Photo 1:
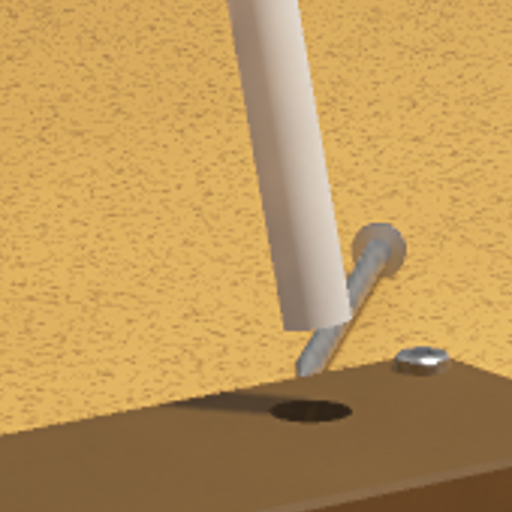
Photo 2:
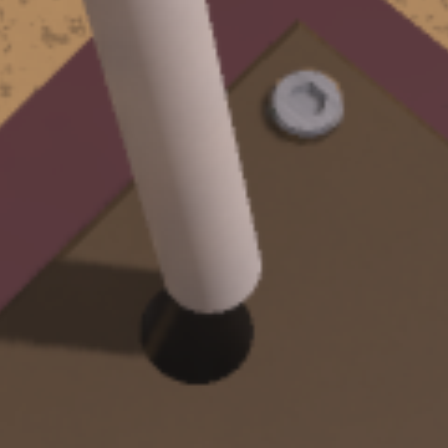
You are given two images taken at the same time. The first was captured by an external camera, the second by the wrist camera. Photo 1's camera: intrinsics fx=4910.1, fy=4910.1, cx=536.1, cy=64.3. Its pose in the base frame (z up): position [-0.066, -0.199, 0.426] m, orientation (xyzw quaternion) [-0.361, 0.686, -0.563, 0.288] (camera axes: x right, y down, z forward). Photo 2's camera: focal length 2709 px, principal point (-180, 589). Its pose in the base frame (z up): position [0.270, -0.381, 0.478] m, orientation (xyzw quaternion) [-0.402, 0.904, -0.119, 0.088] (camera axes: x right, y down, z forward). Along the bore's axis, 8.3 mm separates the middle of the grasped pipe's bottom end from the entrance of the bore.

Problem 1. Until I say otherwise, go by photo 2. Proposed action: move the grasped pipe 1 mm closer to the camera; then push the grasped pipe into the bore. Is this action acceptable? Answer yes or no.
No. Swing the grasped pipe's top 10.9 degrees right, pivoting on its tip. Then make that move, and guide it straight in.
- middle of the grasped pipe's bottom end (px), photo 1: (317, 323)
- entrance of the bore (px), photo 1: (310, 411)
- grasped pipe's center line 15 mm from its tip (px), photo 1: (291, 168)
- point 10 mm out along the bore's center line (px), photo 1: (310, 309)
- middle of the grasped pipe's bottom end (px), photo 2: (211, 268)
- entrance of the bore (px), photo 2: (196, 331)
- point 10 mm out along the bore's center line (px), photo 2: (206, 275)
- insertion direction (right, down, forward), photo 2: [0.06, 0.29, 0.96]
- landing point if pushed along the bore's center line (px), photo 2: (203, 315)
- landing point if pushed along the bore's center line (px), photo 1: (317, 408)
